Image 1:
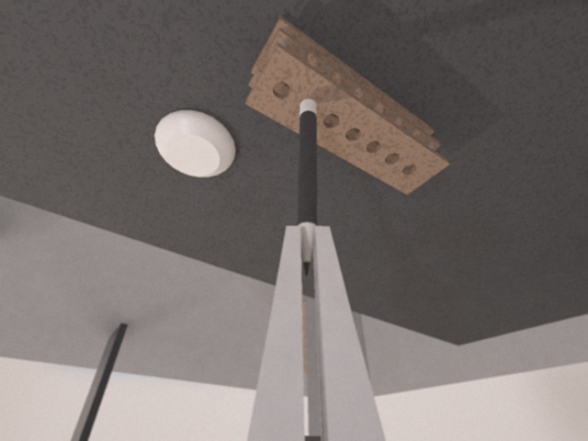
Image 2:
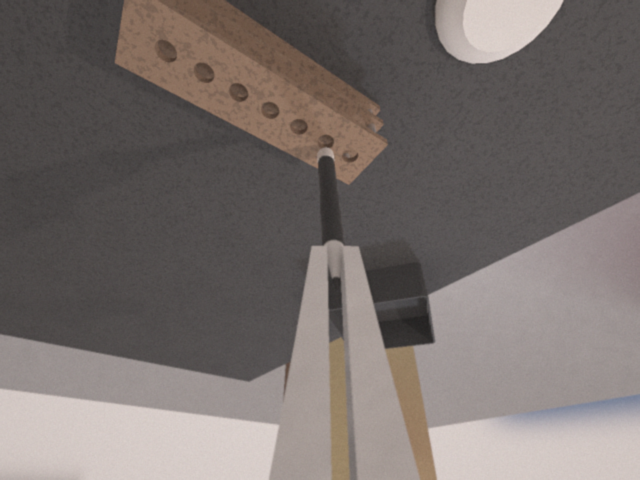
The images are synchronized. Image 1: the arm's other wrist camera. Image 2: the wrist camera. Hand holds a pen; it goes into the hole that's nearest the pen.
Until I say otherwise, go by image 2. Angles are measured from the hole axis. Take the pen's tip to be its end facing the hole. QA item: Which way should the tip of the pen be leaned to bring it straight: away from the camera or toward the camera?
The tip should be leaned 9° toward the camera.
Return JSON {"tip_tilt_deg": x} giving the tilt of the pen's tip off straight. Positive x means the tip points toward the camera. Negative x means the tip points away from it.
{"tip_tilt_deg": -9}
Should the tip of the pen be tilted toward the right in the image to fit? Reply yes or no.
yes
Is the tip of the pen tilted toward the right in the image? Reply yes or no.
no
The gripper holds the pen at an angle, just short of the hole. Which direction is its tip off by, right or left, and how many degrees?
Left, 2 degrees
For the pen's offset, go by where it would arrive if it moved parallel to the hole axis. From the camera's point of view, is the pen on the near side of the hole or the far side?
The far side.
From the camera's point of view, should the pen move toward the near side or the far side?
Toward the near side.
